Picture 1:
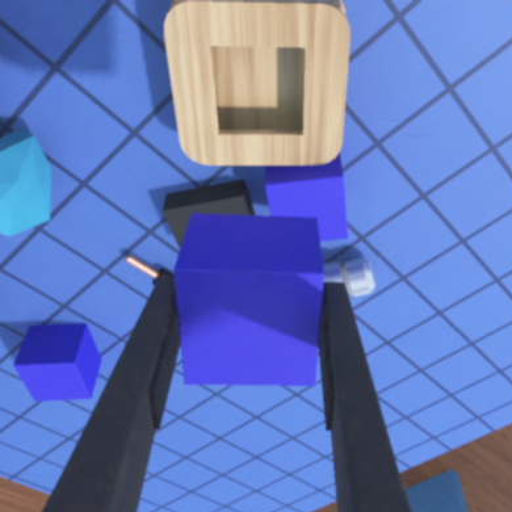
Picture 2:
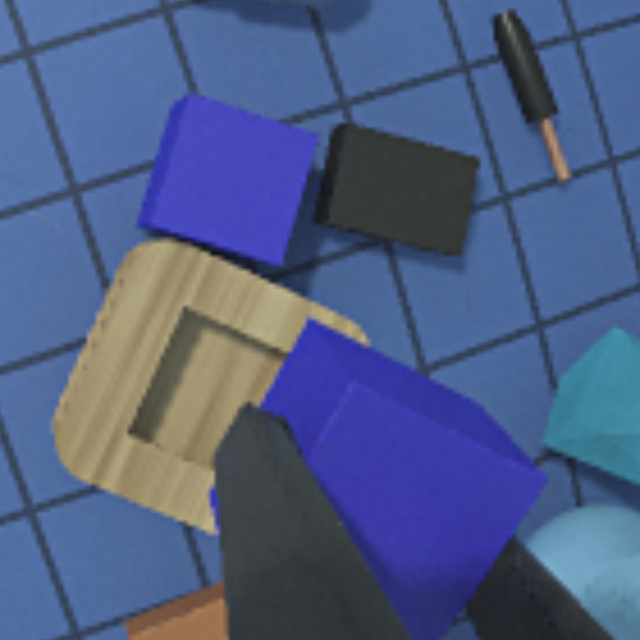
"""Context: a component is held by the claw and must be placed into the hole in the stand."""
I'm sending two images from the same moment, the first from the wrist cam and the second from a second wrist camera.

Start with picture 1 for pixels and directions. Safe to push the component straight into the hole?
No. Swing the component's back end 12° away from the camera, pivoting on its leading end. Move the component 0.6 mm left and 7.3 mm towards the camera. Then push it straight in.
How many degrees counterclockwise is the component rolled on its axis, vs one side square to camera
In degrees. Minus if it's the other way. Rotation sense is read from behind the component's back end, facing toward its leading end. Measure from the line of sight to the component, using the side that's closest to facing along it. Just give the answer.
4
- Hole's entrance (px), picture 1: (259, 93)
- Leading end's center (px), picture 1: (254, 269)
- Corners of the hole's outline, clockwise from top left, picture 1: (210, 46), (305, 47), (303, 134), (218, 134)
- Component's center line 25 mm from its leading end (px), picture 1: (250, 322)
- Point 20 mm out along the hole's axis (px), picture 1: (258, 119)
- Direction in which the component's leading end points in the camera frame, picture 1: [-0.05, -0.55, 0.83]
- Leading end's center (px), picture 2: (345, 448)
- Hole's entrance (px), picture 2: (218, 398)
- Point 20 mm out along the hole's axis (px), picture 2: (235, 412)
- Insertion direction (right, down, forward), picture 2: [-0.08, -0.11, 0.99]
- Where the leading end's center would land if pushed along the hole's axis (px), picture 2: (230, 369)
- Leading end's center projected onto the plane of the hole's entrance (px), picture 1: (260, 112)
